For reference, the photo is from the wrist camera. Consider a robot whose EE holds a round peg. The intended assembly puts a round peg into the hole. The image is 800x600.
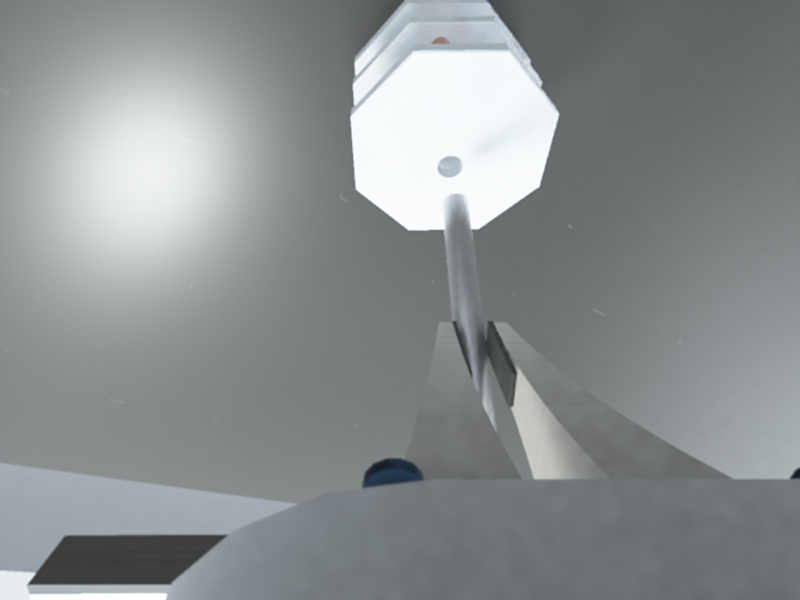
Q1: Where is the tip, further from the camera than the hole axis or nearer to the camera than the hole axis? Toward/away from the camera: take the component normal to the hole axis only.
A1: further
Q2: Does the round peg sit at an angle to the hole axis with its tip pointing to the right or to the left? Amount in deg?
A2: right, 3.4°
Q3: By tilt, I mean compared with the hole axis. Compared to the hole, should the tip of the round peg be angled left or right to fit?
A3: Left.
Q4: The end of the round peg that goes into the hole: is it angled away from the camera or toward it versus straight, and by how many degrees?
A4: Toward the camera, 14.6°
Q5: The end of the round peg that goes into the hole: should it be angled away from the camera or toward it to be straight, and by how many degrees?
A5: Away from the camera, 14.6°
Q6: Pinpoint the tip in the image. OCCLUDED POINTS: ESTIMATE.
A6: (454, 200)
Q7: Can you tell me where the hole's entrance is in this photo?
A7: (450, 167)
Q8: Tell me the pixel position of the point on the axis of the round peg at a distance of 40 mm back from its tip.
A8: (470, 348)
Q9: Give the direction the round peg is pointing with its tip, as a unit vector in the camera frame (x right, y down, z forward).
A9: [-0.03, -0.90, 0.44]
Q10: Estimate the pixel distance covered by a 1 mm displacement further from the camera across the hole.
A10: 3.2
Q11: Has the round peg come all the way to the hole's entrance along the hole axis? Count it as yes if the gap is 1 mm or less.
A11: no
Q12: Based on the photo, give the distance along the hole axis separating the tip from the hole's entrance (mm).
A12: 11.1 mm
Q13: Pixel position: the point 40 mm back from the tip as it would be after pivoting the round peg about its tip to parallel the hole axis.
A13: (477, 324)
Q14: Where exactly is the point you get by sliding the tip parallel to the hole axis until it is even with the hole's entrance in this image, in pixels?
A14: (450, 174)
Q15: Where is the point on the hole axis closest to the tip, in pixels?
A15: (454, 192)
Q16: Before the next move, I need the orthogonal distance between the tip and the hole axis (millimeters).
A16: 2.5 mm
